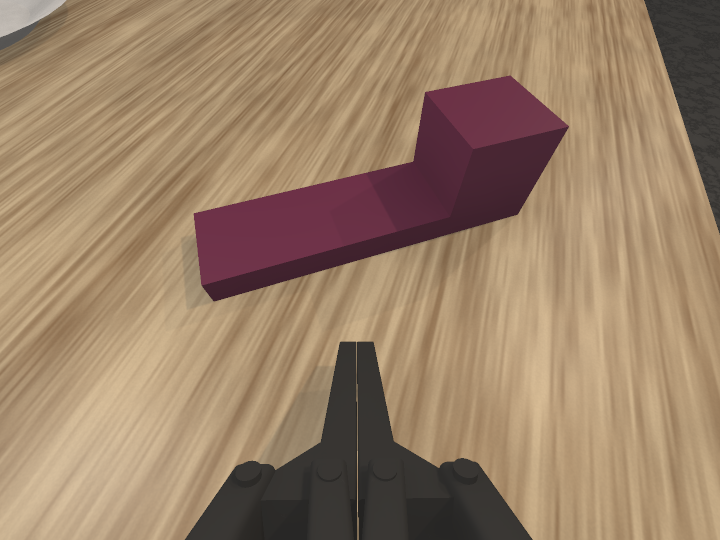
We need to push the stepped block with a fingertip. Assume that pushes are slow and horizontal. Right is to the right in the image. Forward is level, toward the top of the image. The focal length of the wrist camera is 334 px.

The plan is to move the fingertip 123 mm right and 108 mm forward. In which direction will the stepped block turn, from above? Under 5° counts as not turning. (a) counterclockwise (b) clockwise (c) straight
c

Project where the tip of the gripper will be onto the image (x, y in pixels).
(585, 162)
